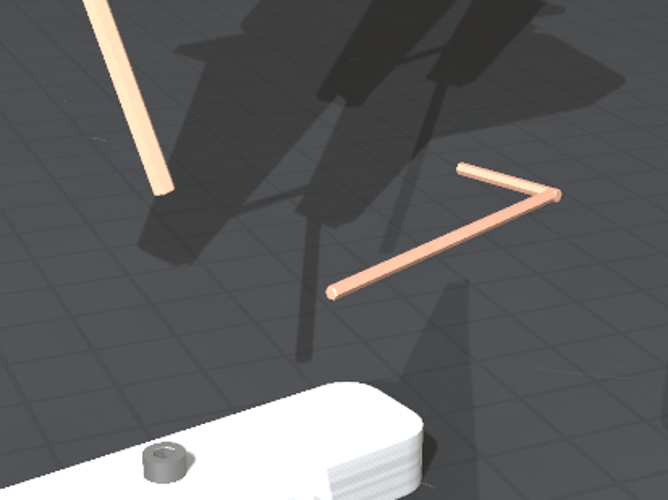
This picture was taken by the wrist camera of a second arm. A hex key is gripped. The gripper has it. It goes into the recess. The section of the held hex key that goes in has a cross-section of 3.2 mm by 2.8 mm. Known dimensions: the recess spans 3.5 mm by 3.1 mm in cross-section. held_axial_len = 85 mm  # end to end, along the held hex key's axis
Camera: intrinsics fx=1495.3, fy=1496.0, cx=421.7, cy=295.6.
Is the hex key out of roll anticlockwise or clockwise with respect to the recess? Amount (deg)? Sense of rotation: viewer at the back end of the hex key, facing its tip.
Unclear from this view: somewhere between 6 degrees clockwise and 26 degrees anticlockwise. A closer look or another angle would help.
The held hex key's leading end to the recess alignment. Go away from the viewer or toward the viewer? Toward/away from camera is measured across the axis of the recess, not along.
Away
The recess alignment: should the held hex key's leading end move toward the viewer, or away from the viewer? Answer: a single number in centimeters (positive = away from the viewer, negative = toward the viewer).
0.33
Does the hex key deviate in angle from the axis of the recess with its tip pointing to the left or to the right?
Right
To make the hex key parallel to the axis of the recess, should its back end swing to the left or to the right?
Right
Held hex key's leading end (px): (164, 191)
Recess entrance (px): (164, 452)
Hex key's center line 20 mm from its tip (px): (115, 54)
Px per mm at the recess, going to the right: 6.8
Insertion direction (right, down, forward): [-0.03, 0.91, 0.40]
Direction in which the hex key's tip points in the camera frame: [0.25, 0.87, 0.42]
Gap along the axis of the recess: 4.28 cm
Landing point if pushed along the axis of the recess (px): (176, 462)
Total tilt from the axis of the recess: 17 degrees
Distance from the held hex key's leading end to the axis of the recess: 0.37 cm
